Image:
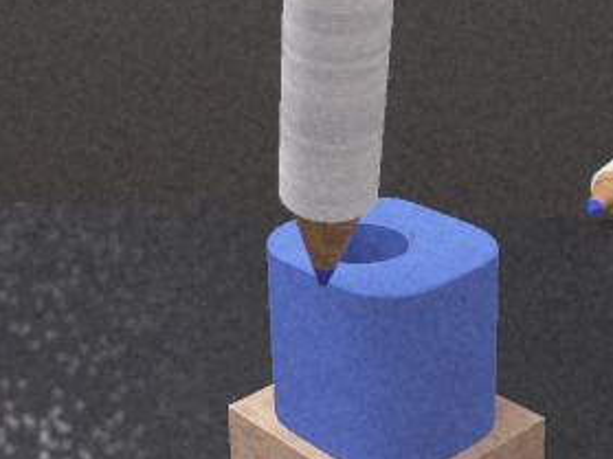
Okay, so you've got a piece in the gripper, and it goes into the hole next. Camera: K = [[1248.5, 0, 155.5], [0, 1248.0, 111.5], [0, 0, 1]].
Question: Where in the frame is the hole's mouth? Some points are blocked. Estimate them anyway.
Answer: x=358, y=238
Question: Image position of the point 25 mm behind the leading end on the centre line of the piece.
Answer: x=329, y=171
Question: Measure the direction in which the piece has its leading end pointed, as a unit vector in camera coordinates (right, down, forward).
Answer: [0.04, 0.83, 0.56]
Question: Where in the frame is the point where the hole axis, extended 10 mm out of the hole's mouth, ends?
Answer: x=357, y=192
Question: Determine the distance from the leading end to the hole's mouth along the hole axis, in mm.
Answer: 4.6
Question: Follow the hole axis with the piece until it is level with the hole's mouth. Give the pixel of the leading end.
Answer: x=323, y=306
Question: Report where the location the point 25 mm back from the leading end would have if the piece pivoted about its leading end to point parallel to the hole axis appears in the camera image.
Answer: x=319, y=153
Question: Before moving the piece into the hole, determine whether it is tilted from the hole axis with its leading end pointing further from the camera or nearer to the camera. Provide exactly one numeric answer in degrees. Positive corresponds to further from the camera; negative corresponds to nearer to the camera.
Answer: +14.4
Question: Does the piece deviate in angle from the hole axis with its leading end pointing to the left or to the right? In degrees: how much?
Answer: 3.8° left
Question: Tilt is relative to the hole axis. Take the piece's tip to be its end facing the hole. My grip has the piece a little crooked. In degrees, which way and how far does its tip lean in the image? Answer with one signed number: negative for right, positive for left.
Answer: 3.8°
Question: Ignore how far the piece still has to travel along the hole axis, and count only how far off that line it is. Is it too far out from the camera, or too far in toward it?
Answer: Too far in toward the camera, 28.1 mm.
